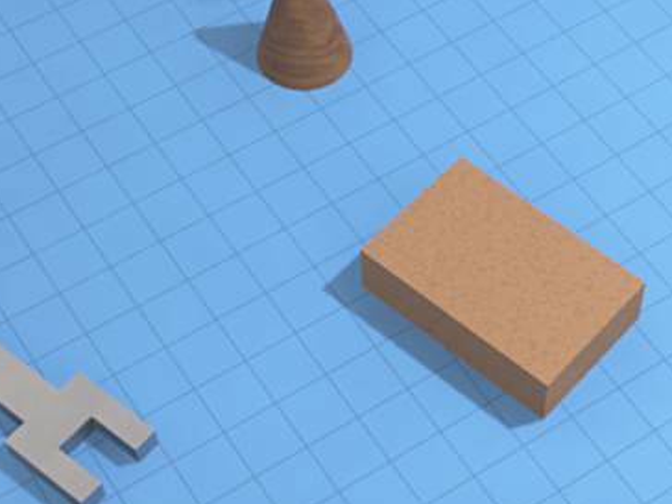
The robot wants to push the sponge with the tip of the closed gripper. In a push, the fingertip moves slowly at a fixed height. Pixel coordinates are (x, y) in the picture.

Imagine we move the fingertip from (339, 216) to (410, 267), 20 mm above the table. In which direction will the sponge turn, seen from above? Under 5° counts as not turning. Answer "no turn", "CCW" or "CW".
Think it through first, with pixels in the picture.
In the picture, it goes mostly right.
The center of mass is at (501, 284). Projected to the push's height, it's at (501, 274).
The push's line passes below the center of mass.
Pushing right, below the center of mass, turns it counterclockwise.
Answer: CCW
